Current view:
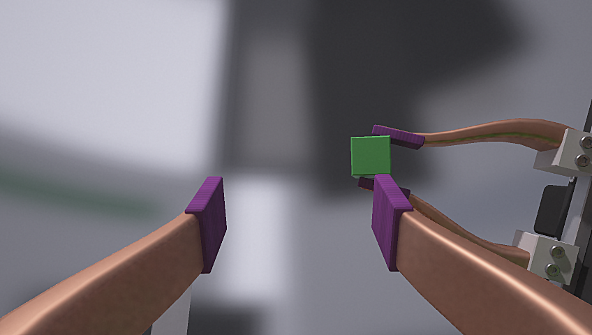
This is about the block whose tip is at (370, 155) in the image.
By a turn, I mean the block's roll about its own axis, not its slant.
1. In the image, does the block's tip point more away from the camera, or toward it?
toward

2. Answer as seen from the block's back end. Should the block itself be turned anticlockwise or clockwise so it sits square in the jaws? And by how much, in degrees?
anticlockwise, 16°

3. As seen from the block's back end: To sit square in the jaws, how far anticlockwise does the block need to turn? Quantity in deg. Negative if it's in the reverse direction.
16
